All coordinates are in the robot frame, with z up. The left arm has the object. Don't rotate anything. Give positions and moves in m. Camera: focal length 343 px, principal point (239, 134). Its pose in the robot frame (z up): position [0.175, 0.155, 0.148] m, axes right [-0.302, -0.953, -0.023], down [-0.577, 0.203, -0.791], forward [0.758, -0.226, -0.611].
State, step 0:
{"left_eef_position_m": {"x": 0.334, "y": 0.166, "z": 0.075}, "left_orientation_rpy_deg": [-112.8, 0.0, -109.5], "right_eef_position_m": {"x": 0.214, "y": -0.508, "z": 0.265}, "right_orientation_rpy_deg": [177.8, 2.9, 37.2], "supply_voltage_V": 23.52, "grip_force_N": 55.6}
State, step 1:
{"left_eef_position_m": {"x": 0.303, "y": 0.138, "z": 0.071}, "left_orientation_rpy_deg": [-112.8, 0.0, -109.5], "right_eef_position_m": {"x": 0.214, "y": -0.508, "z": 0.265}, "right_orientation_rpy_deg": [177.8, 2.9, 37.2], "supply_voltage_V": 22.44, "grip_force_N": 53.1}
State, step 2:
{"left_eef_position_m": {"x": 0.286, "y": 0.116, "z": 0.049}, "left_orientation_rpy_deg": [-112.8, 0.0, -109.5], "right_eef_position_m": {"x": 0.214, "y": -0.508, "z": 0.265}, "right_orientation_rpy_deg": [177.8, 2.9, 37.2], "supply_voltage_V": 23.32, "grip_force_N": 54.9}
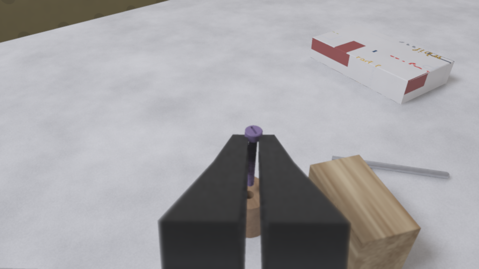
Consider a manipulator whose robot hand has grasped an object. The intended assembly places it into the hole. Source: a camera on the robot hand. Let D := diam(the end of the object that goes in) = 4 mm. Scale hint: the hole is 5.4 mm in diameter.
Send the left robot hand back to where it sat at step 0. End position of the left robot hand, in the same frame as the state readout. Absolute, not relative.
{"x": 0.334, "y": 0.166, "z": 0.075}

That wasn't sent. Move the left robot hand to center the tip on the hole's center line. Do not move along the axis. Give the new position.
{"x": 0.284, "y": 0.117, "z": 0.049}

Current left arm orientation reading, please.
[-112.8, 0.0, -109.5]

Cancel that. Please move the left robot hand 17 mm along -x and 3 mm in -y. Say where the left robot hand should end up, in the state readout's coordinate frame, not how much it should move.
{"x": 0.269, "y": 0.113, "z": 0.049}
